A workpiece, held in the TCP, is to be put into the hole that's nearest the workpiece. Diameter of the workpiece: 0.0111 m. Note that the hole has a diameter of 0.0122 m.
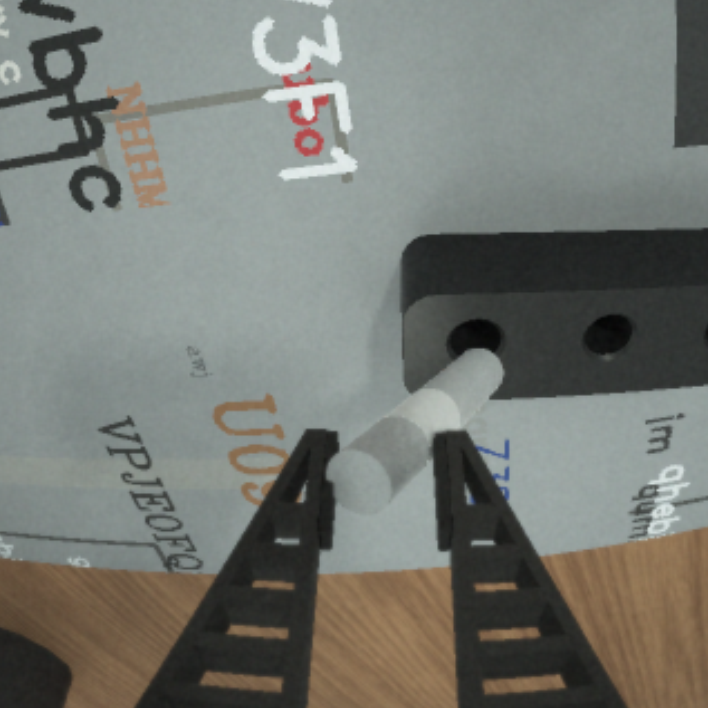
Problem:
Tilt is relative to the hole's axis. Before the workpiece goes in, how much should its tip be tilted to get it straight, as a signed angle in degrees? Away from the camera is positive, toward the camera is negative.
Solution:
-26°
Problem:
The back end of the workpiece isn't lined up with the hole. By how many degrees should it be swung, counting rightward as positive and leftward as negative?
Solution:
+21°
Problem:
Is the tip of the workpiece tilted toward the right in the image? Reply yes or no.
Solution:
yes
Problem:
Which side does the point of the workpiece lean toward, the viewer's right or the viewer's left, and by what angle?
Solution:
The viewer's right, 21°
